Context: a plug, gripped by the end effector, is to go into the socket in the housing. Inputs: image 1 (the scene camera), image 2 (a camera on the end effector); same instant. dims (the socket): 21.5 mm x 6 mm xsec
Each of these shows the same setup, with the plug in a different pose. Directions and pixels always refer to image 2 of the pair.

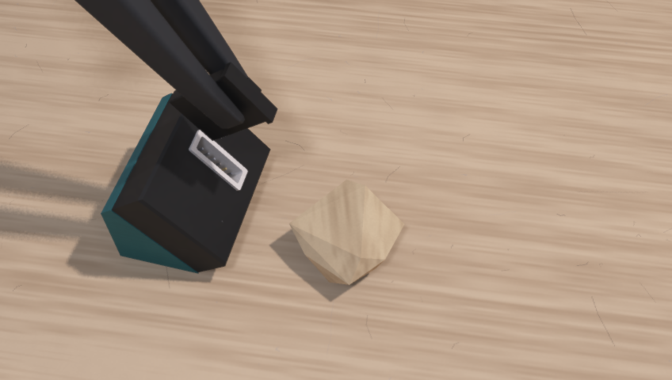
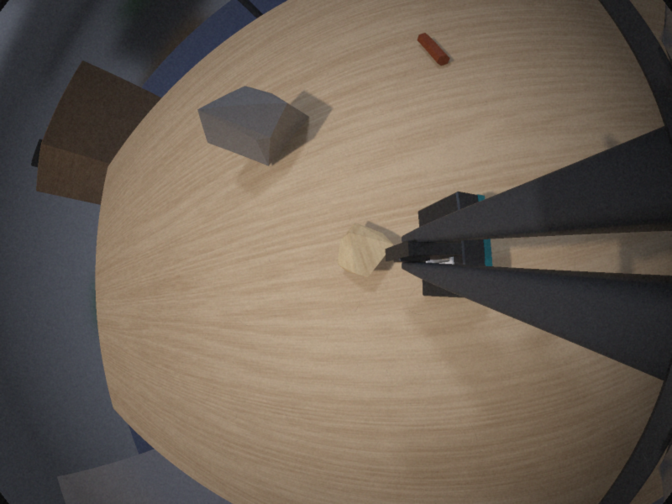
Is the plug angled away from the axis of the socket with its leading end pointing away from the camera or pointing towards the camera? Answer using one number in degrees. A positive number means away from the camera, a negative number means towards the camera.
-2
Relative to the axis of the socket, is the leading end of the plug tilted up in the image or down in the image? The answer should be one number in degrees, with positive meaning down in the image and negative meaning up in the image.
0
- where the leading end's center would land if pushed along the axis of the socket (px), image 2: [462, 252]
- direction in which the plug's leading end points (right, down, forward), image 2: [0.98, 0.00, 0.22]

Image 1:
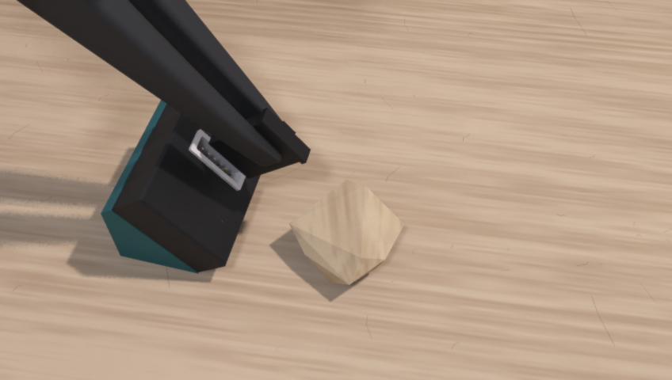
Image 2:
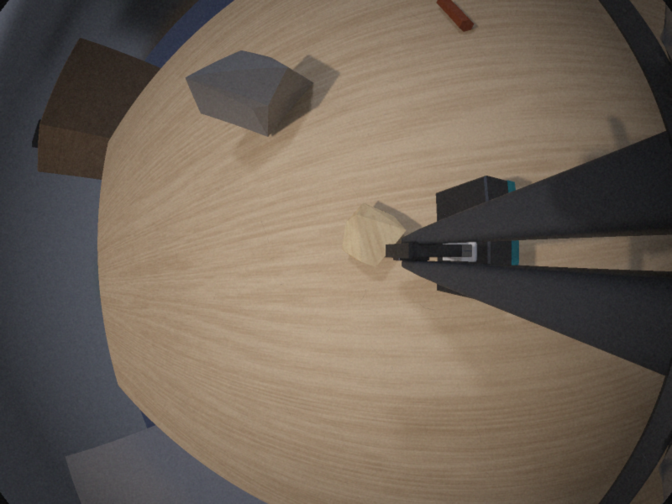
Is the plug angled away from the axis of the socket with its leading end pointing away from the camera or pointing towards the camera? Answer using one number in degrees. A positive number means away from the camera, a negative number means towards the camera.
0
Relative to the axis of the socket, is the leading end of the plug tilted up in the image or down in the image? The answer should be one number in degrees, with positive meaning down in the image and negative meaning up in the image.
0
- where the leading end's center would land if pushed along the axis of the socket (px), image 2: [457, 250]
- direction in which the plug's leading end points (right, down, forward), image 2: [0.98, 0.00, 0.22]

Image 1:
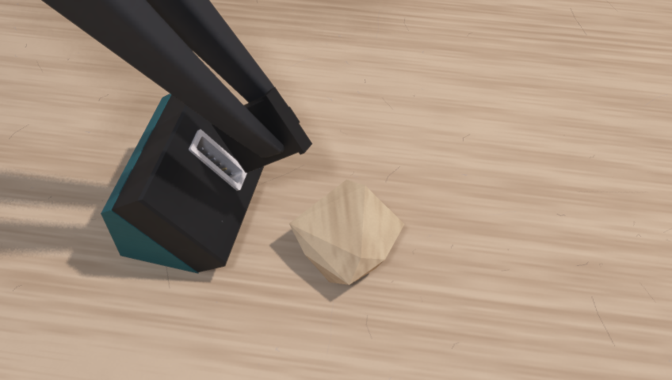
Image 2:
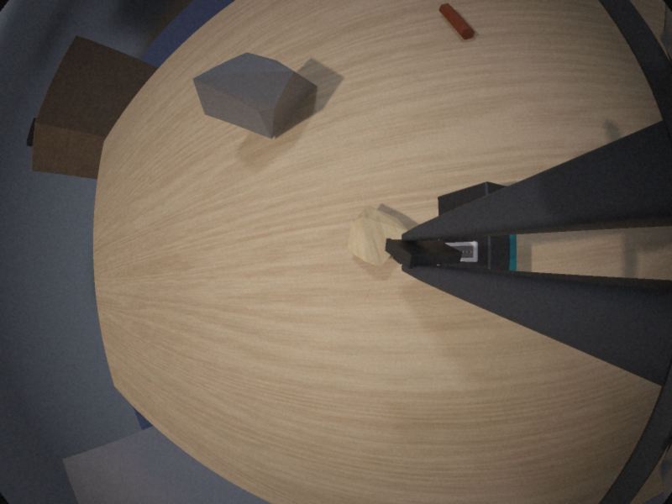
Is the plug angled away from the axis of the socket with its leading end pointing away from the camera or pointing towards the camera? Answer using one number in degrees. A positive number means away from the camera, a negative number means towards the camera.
1
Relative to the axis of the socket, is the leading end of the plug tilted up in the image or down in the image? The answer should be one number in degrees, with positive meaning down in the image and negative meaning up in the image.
-2
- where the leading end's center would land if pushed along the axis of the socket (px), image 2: [465, 250]
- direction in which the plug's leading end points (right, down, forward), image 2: [0.96, -0.04, 0.26]
